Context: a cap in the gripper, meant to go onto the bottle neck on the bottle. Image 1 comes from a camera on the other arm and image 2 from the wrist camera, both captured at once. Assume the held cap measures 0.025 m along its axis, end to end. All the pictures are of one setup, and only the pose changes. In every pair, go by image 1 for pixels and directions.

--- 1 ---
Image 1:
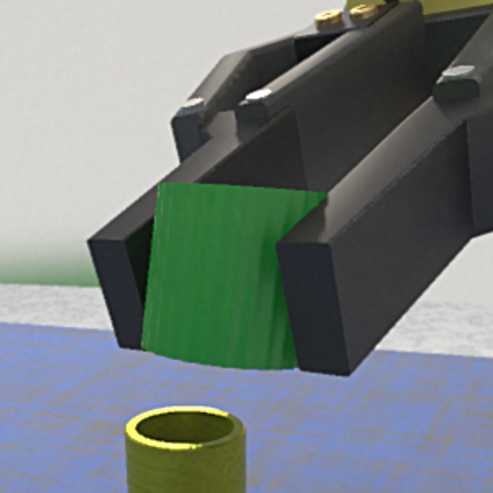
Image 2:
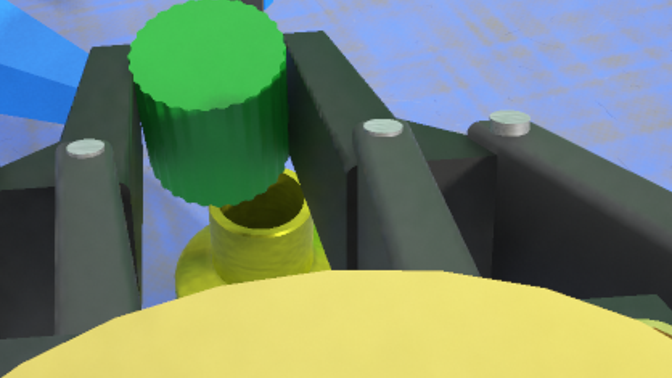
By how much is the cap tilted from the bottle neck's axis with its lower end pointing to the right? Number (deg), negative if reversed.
-8
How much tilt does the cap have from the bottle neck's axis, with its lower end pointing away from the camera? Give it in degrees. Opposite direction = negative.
-6

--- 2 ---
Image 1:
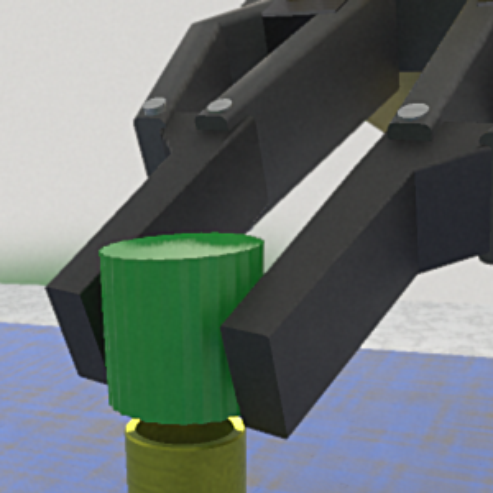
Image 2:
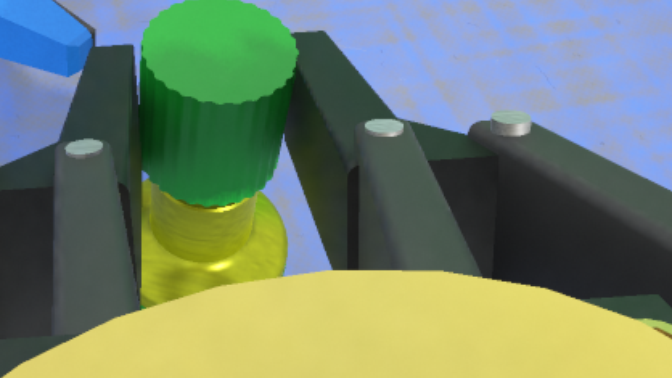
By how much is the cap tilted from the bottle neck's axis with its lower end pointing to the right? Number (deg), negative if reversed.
0
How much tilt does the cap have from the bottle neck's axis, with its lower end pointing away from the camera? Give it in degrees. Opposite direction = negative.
0

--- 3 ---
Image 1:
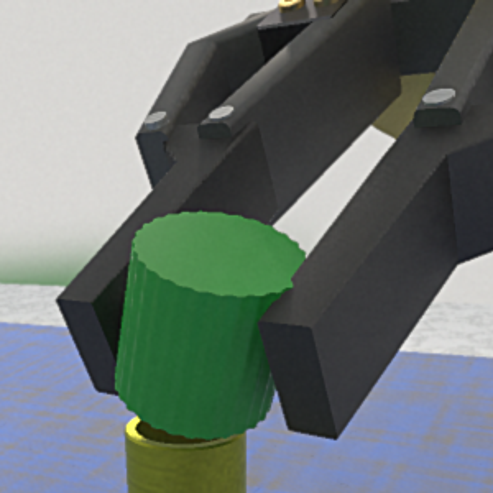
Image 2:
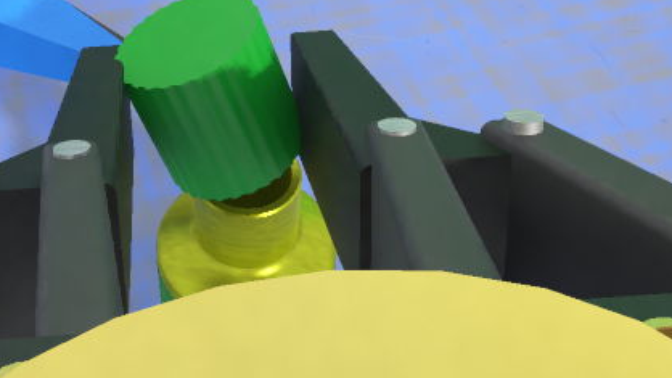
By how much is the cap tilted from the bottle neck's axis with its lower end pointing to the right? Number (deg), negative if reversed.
-10
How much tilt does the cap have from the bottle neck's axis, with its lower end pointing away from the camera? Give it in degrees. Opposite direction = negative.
19

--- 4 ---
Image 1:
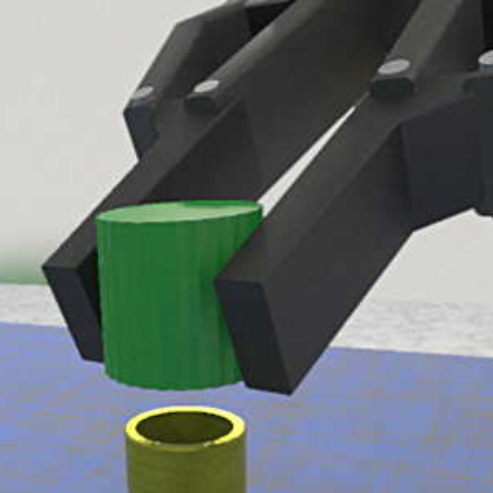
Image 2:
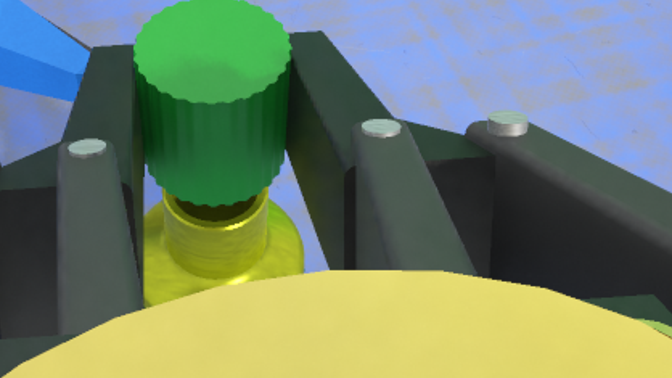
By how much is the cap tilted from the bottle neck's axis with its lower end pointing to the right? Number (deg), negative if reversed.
0
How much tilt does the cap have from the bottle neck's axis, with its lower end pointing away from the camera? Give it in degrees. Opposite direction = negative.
0

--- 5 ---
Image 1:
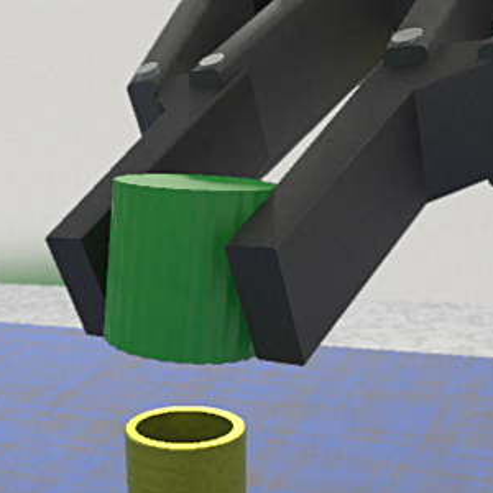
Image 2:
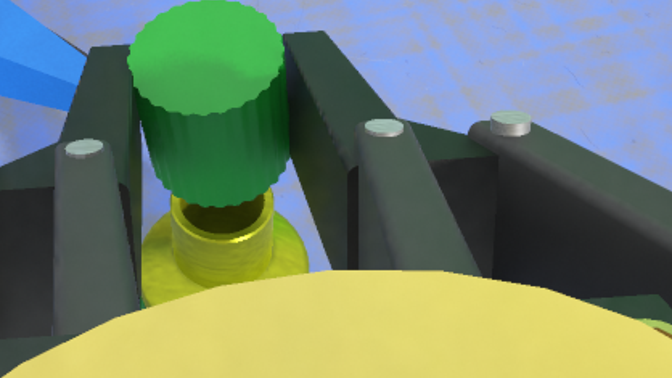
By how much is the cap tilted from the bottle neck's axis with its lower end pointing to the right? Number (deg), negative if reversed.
-7
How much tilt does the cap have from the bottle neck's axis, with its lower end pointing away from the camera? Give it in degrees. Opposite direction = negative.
0

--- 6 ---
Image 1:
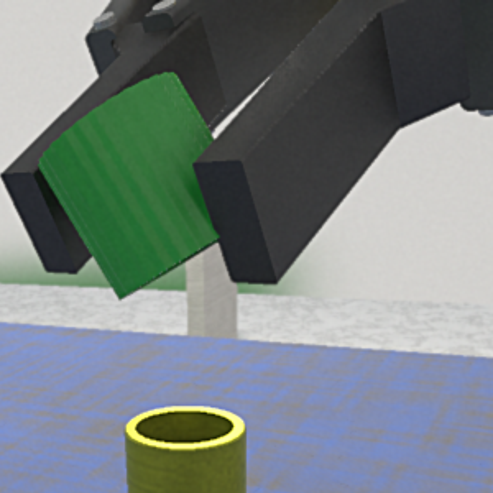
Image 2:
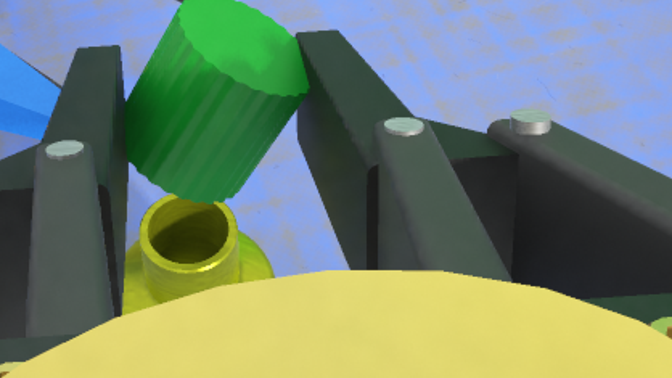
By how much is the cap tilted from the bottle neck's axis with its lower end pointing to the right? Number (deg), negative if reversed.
29
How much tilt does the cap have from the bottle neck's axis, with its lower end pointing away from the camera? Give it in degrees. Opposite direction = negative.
-11
